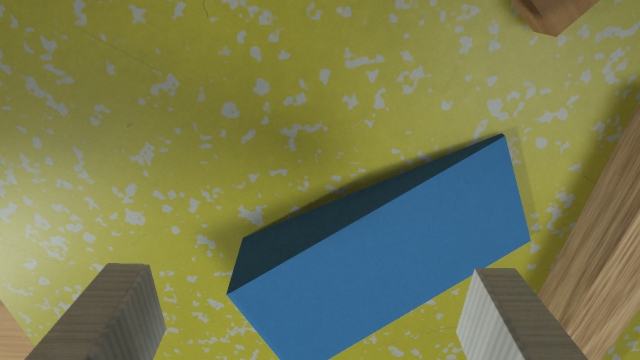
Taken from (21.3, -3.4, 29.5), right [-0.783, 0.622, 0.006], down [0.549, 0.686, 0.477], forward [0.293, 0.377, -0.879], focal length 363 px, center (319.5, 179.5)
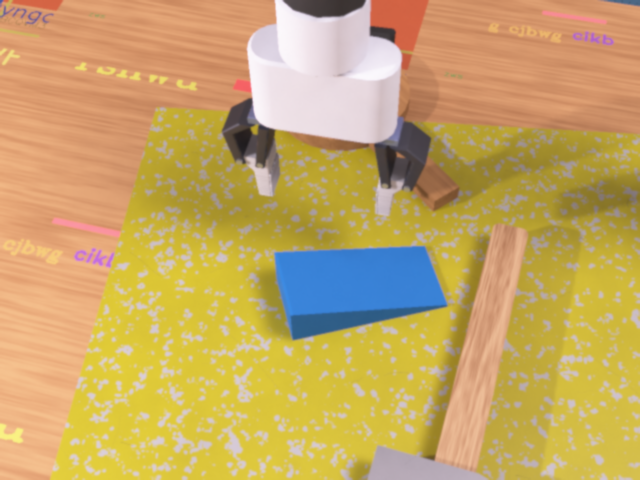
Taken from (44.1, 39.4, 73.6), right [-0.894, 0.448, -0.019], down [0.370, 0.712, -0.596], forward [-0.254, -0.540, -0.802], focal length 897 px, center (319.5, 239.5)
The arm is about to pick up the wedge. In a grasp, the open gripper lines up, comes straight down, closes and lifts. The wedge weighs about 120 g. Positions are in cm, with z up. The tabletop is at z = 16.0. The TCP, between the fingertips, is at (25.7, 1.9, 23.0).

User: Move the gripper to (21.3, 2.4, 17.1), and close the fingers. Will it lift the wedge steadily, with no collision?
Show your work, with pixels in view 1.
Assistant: Open fingertips: (313, 124) and (522, 128)
Their height above the table: 1.1 cm
Way in: clear.
Between the pads: nothing. They close 0.5 cm short of it.
Answer: No
